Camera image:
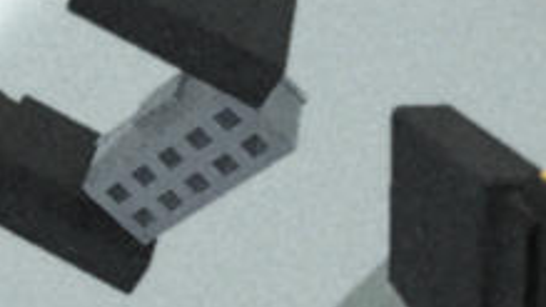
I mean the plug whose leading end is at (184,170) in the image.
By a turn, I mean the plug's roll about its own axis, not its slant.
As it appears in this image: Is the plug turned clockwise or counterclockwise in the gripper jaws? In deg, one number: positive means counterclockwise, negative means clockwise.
-19
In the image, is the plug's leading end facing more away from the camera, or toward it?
Toward
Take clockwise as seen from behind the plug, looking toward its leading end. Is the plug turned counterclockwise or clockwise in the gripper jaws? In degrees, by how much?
Counterclockwise, 19°
